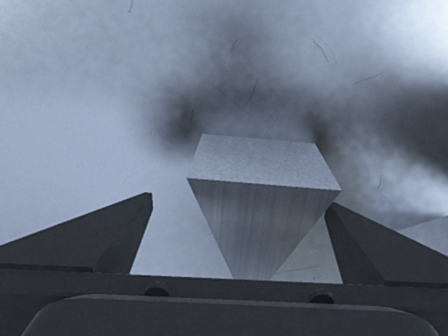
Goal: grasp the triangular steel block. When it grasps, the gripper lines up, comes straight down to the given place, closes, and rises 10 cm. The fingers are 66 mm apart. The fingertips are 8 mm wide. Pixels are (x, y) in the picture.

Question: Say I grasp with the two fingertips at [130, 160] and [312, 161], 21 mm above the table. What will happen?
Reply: A finger hits the triangular steel block on the way in.
